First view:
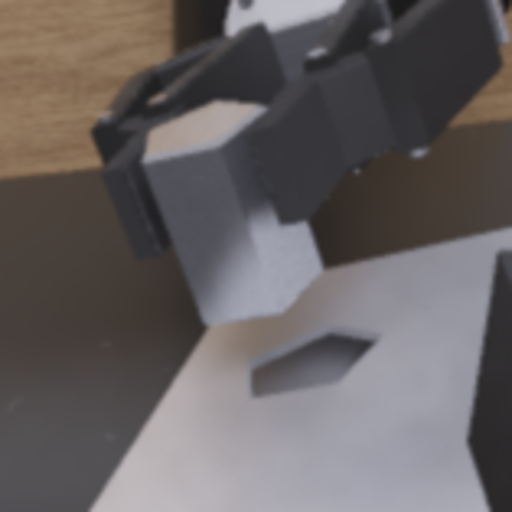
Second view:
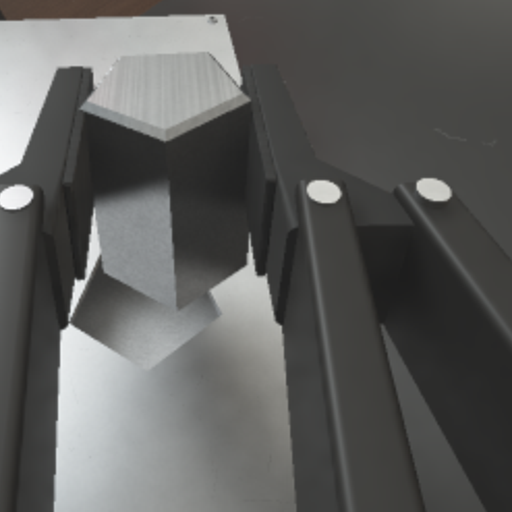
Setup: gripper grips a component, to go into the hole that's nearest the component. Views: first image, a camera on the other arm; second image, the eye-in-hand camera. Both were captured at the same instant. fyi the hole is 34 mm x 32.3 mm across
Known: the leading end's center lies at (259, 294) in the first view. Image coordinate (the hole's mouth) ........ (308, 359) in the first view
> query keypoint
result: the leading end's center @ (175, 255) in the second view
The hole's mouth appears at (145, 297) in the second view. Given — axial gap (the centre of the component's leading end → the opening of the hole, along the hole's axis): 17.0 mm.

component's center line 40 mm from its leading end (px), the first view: (199, 133)
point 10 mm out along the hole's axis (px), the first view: (294, 320)
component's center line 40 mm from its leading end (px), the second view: (165, 92)
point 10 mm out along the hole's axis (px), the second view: (144, 268)
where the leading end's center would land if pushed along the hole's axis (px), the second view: (175, 305)
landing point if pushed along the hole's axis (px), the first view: (284, 359)
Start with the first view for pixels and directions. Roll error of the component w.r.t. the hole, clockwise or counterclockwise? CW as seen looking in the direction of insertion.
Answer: clockwise
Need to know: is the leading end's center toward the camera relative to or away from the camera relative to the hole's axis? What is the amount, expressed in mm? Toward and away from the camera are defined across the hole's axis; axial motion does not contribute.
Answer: away, 5.0 mm
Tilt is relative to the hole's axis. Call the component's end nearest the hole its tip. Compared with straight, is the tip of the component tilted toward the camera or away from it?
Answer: The tip is tilted 4.1° away from the camera.
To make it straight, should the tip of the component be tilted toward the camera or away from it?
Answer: The tip should be tilted 4.1° toward the camera.
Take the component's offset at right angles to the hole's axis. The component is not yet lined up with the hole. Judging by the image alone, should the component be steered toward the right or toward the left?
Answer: Toward the right
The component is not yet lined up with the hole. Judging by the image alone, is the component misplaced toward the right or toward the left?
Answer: Toward the left
